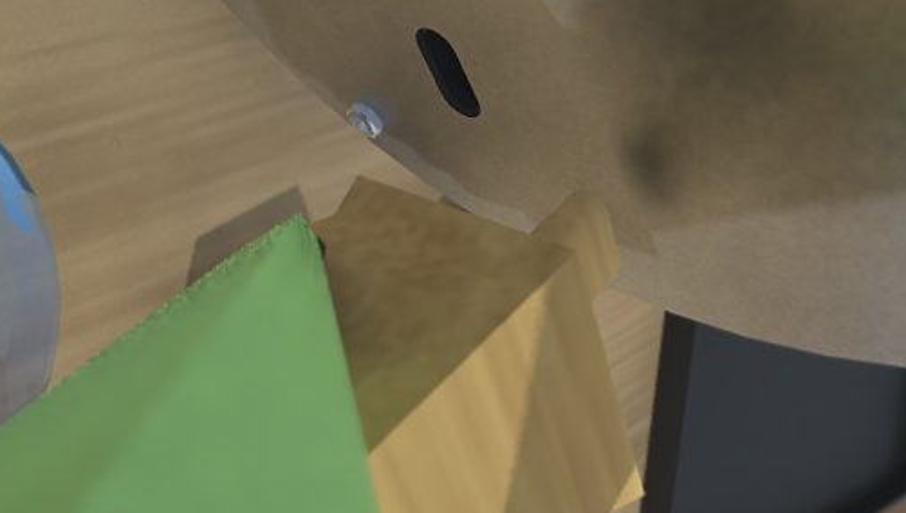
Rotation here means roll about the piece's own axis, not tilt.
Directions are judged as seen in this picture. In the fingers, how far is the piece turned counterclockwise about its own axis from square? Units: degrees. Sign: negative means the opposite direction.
-24
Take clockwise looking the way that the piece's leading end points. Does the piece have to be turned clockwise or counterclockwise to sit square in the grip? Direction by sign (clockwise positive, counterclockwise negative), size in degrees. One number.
-24
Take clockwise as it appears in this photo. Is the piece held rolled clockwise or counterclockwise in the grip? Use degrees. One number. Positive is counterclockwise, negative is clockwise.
-24
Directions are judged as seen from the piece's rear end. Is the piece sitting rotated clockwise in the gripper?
yes
